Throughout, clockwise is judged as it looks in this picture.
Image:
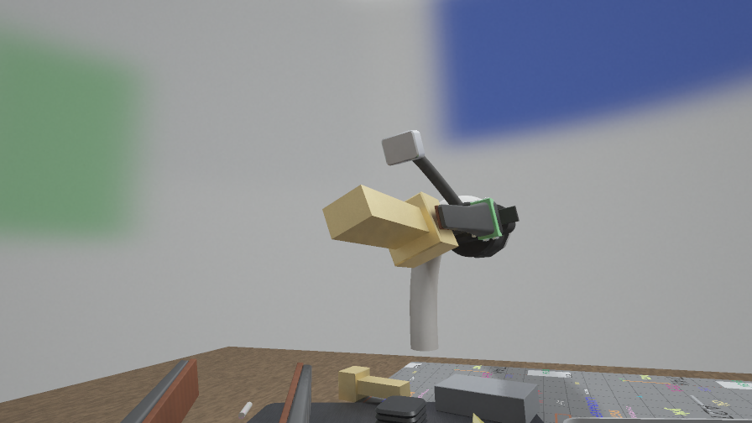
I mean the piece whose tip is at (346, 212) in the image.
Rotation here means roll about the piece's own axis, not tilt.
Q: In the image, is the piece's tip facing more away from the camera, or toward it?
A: Toward
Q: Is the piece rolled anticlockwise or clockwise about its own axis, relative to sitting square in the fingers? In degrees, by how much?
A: Anticlockwise, 13.4 degrees
